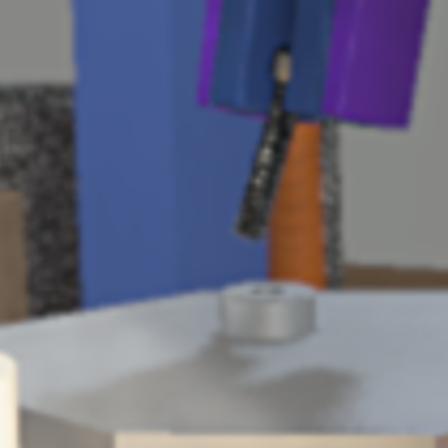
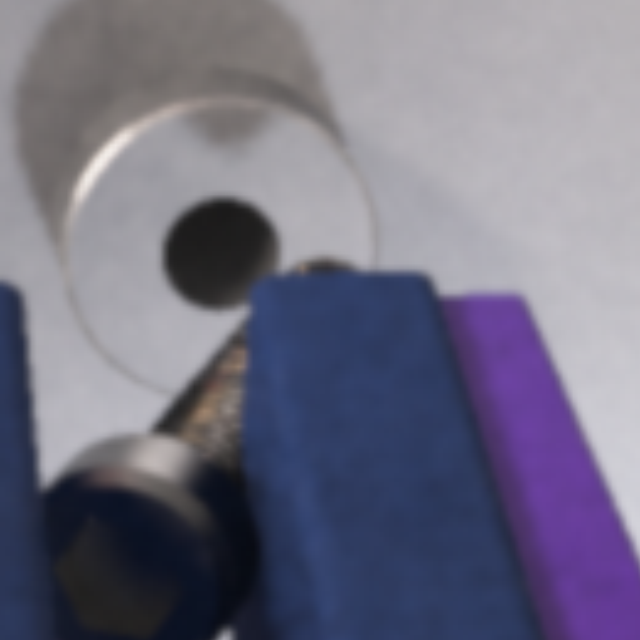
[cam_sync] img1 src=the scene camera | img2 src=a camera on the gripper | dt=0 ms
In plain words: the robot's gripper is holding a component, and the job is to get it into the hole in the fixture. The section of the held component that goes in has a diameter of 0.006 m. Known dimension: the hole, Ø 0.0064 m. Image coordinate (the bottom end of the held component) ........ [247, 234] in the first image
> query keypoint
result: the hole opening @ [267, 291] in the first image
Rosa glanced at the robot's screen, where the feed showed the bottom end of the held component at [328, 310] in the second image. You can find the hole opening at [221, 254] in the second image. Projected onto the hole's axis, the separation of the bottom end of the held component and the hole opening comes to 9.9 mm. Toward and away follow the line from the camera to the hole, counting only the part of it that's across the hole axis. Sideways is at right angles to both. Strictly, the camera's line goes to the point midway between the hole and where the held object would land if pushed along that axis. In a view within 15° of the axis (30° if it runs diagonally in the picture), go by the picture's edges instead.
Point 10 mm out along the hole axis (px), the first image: [265, 236]
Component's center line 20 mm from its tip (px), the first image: [277, 134]
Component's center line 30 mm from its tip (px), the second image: [158, 528]
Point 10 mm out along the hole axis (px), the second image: [243, 311]
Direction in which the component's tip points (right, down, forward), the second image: [0.36, -0.35, 0.86]
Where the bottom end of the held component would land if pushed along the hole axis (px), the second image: [301, 255]
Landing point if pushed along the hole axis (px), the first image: [249, 288]
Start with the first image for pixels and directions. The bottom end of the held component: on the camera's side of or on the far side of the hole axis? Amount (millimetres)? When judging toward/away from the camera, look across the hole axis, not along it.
Far side, 2.8 mm
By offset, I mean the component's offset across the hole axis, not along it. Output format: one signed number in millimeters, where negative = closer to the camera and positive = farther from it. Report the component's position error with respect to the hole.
2.8
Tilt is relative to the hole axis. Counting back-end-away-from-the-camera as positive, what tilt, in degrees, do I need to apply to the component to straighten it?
14 degrees
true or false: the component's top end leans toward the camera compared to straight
true
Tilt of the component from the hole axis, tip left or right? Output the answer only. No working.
Left
